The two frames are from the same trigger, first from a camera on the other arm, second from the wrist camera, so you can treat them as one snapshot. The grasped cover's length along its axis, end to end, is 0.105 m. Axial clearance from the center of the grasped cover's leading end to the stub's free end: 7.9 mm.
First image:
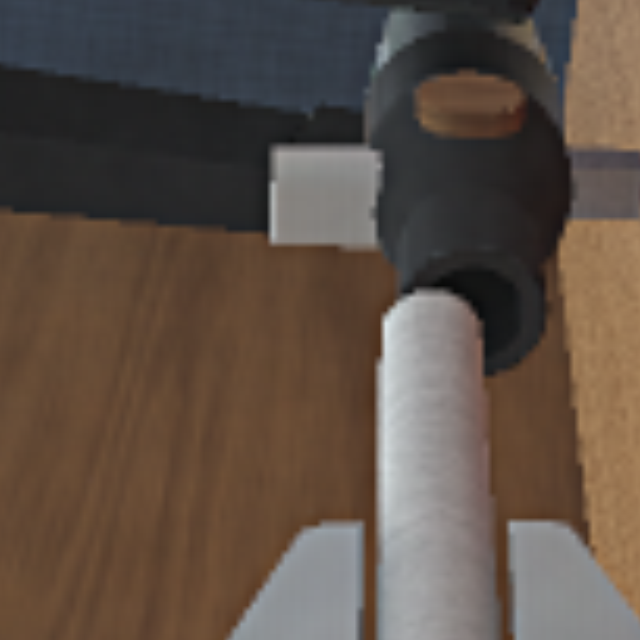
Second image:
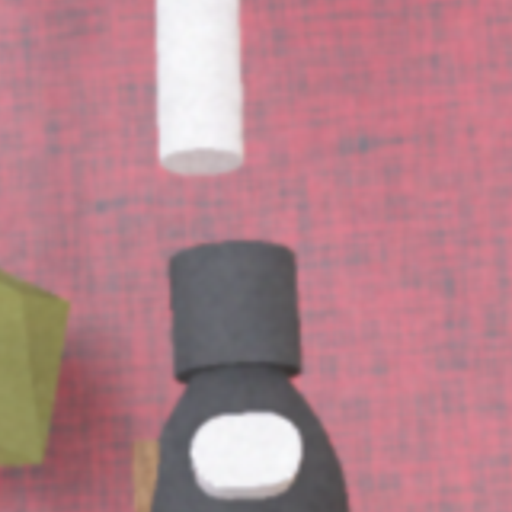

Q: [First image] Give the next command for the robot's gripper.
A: Shift the grasped cover 3 mm left and 3 mm to the near side. Then guide it straight on.
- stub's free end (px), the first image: (431, 334)
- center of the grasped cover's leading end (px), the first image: (473, 313)
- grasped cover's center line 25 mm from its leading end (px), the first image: (466, 177)
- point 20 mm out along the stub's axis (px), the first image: (428, 211)
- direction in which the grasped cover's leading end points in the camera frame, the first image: [-0.01, 0.30, -0.95]
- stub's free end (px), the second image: (201, 161)
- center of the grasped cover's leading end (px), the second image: (232, 256)
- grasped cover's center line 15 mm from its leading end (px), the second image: (240, 419)
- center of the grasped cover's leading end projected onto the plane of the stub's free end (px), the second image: (229, 173)
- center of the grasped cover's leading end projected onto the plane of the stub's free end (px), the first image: (476, 365)
